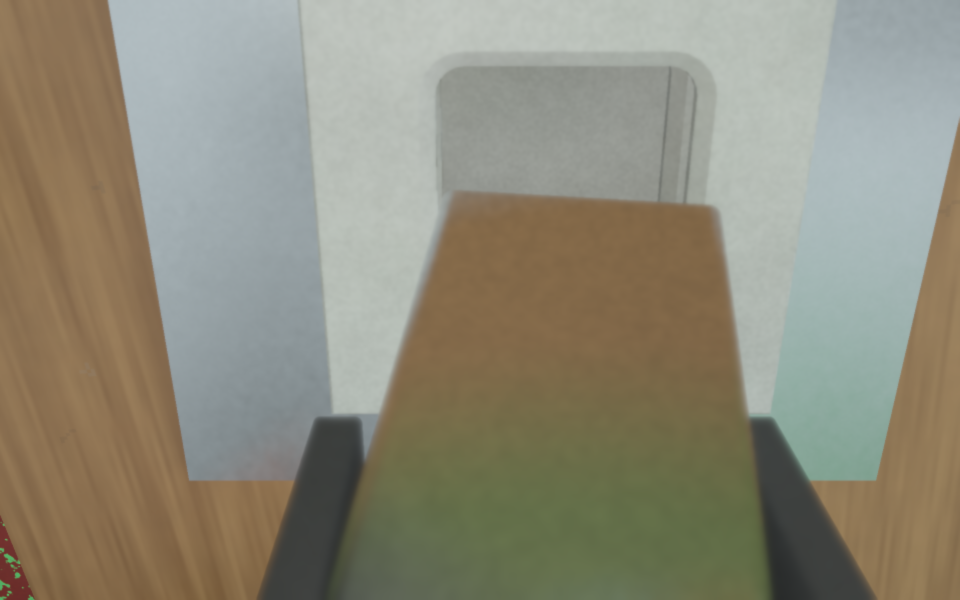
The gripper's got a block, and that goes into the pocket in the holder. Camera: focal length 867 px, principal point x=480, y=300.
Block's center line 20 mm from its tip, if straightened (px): x=594, y=392
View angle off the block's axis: 40.5 degrees
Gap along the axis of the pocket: 0.0200 m
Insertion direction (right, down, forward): [0.00, -0.41, 0.91]
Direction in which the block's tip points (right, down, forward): [0.13, -0.65, 0.75]
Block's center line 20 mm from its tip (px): x=562, y=437
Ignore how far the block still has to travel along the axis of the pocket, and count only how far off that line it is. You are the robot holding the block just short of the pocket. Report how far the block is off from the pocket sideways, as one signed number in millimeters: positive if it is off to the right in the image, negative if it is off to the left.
-1.9 mm
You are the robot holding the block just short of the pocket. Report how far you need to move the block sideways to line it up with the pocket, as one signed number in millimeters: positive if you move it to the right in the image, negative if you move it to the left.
+1.9 mm
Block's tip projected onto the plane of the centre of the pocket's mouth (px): x=558, y=237
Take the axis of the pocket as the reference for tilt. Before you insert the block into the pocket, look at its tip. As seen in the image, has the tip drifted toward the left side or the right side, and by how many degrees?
The right side, 11.6 degrees
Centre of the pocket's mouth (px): x=563, y=198
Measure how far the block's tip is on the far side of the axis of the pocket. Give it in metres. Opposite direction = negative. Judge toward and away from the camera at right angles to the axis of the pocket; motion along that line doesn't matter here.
0.0052
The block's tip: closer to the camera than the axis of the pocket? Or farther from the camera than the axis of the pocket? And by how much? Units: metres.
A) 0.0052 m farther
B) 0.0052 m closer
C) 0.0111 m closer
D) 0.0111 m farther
A
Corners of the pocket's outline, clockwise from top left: x=433, y=68, x=703, y=68, x=678, y=312, x=438, y=312
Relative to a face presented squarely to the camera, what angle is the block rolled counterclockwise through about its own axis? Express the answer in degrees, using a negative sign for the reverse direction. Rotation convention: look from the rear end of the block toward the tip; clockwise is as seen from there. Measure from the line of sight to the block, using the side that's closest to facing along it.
0.5
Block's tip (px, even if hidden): x=573, y=300
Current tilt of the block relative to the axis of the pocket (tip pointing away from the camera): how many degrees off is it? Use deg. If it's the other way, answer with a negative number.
-13.6
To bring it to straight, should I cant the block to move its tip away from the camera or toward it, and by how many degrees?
Tip away from the camera, 13.6°
